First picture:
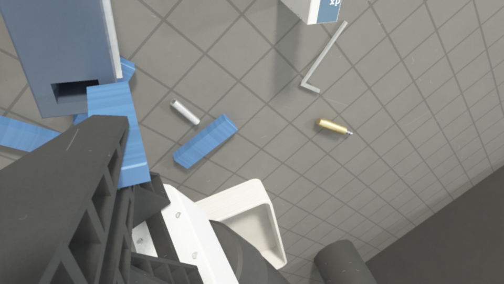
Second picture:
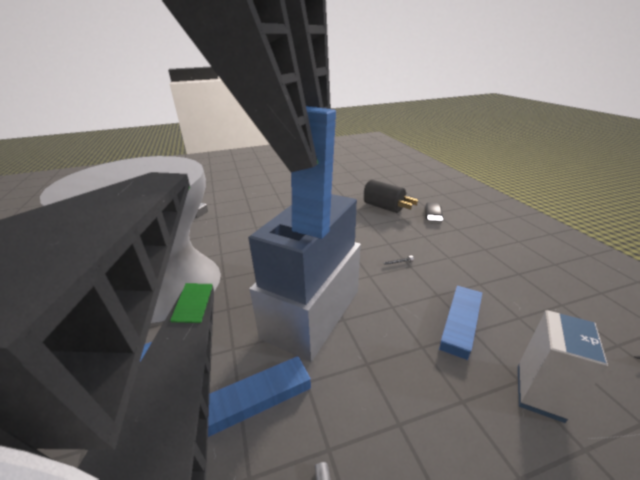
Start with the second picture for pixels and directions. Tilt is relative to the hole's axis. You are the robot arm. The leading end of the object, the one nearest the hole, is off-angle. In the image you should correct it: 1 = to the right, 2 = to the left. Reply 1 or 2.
1
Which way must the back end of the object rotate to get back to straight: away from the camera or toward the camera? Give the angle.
Toward the camera, 1.7°
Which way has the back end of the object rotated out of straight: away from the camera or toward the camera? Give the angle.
Away from the camera, 1.7°
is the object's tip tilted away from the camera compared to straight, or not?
no
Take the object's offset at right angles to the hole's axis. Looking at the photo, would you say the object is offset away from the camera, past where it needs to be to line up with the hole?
No
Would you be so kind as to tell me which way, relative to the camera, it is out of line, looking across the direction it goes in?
Toward the camera
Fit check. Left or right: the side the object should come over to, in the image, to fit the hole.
Left
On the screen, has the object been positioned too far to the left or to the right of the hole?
It has been positioned too far to the right.
